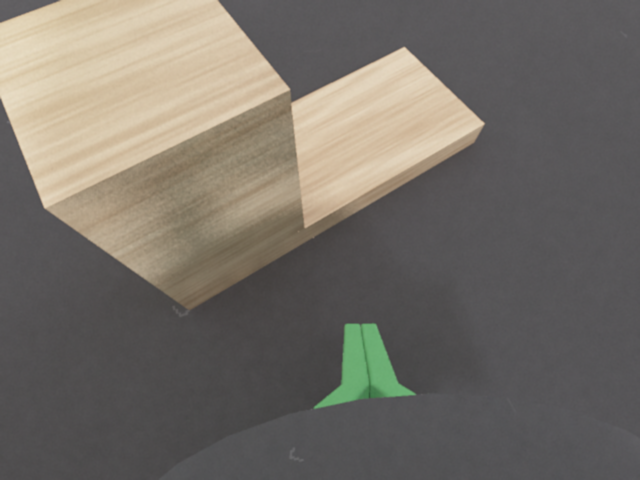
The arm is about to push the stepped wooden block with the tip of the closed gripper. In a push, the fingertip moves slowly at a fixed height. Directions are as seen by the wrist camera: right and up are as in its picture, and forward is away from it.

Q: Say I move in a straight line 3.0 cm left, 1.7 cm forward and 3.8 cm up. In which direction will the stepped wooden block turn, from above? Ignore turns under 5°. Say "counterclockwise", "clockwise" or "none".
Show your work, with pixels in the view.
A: The push goes from (360, 338) to (259, 204).
In the view, it goes mostly up.
The center of mass is at (232, 157). Projected to the push's height, it's at (242, 182).
The push's line passes through the center of mass.
Pushing up, through the center of mass, slides it with almost no turn.
Answer: none

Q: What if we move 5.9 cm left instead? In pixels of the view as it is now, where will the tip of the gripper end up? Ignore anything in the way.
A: (141, 338)

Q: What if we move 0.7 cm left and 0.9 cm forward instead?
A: (331, 330)
